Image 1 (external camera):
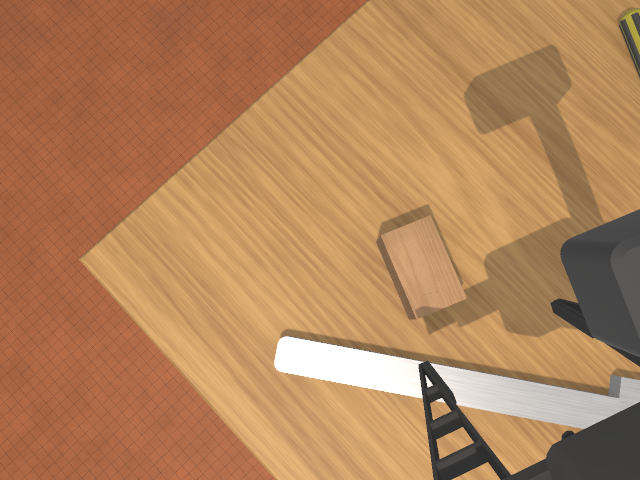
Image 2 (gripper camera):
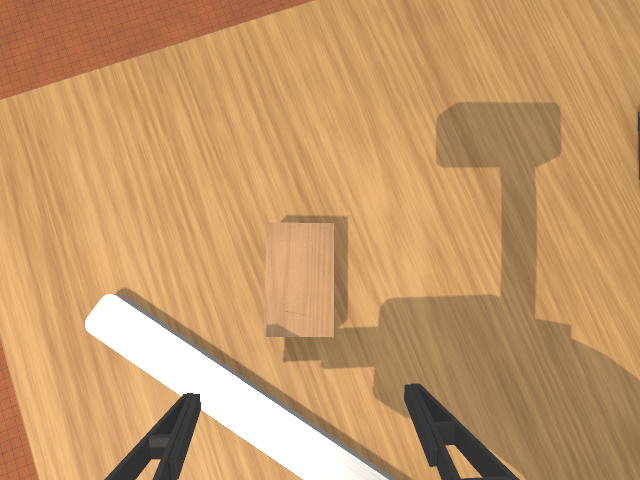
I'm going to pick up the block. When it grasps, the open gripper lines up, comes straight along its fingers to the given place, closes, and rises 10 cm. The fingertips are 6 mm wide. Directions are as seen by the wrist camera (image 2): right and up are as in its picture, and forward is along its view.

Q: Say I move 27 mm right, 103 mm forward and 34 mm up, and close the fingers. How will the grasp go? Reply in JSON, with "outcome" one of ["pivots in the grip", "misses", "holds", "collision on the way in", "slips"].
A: {"outcome": "collision on the way in"}

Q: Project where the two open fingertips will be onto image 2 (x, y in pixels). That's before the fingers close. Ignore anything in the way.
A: (293, 278) and (417, 274)

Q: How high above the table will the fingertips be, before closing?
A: 16 mm
